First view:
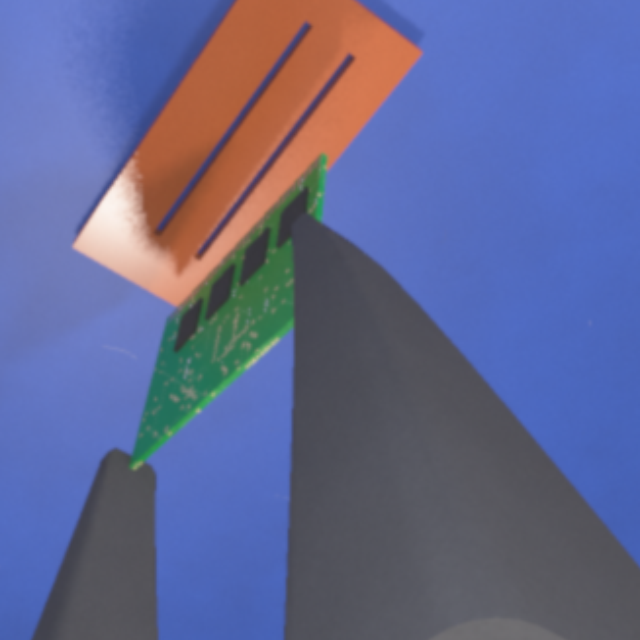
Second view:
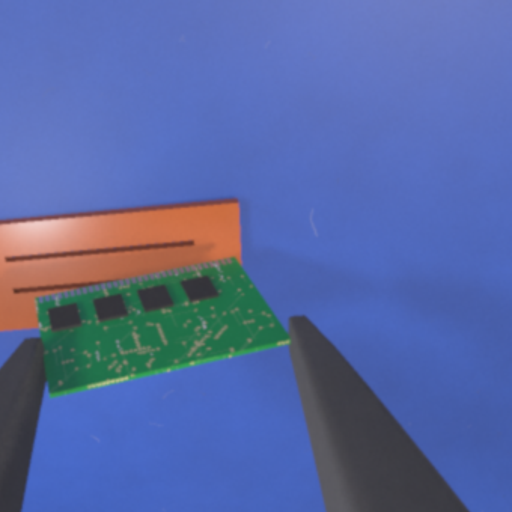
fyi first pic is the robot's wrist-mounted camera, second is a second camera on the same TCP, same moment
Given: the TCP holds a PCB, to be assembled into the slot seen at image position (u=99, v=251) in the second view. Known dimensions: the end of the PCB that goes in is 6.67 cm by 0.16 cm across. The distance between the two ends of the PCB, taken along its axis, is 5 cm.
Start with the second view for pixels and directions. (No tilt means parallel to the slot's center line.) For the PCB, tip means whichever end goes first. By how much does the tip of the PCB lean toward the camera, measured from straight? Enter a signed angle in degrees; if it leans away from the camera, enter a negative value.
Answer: -3°
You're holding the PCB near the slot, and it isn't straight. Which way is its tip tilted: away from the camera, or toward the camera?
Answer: away
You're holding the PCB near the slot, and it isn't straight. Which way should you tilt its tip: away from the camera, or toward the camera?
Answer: toward
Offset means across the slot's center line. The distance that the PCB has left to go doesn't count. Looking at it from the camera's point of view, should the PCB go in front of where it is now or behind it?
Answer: behind
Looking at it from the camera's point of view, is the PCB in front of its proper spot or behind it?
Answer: front
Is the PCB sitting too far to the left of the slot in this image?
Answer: No
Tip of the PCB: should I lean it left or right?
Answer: Right.
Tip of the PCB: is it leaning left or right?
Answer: Left.
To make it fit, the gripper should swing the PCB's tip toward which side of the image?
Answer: Right
